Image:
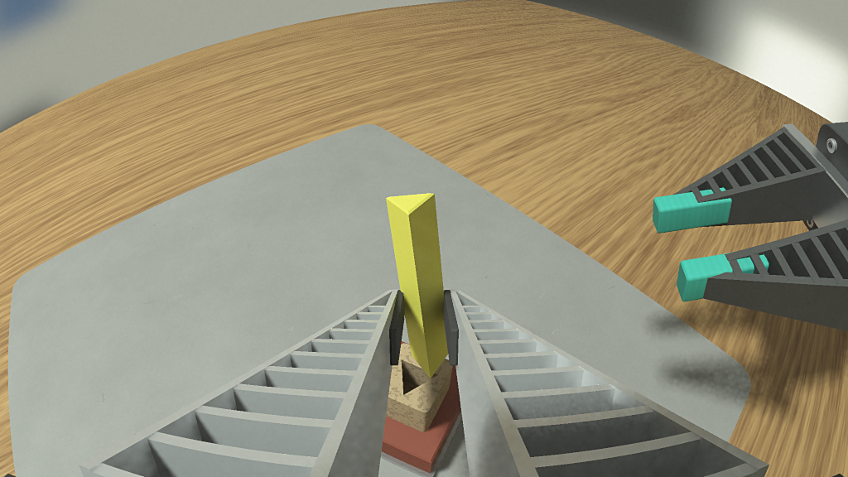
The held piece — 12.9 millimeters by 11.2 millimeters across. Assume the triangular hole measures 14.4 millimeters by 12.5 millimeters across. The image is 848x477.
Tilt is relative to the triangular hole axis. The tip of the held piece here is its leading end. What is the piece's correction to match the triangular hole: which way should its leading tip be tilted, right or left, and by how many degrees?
Left, 7.5 degrees
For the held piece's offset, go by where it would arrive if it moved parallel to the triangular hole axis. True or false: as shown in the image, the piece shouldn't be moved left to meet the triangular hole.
False
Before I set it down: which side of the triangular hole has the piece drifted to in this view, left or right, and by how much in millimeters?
Right, 5.3 millimeters
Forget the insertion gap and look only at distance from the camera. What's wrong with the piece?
Too far from the camera.
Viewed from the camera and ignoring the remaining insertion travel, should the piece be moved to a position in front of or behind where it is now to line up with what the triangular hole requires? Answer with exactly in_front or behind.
in_front
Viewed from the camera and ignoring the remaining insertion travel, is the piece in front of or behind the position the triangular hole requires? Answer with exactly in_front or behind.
behind
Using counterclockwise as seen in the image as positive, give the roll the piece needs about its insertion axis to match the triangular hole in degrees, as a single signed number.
-25.2
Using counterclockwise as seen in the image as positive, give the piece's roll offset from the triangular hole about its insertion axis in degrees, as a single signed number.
25.2
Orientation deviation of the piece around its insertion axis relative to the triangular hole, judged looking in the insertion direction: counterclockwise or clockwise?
counterclockwise
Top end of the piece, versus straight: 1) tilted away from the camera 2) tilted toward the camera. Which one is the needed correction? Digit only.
2
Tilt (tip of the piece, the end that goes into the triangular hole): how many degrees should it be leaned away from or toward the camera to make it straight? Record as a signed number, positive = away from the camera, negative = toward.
11.0°
